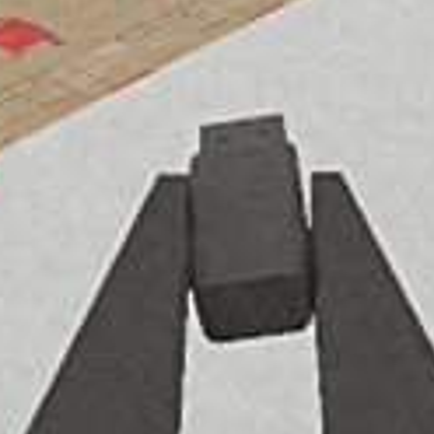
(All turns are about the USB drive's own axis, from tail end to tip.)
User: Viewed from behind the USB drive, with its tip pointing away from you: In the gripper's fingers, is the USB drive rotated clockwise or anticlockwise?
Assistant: Anticlockwise

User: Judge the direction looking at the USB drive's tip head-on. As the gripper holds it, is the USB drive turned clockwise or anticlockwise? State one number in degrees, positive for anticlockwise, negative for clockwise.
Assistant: -8
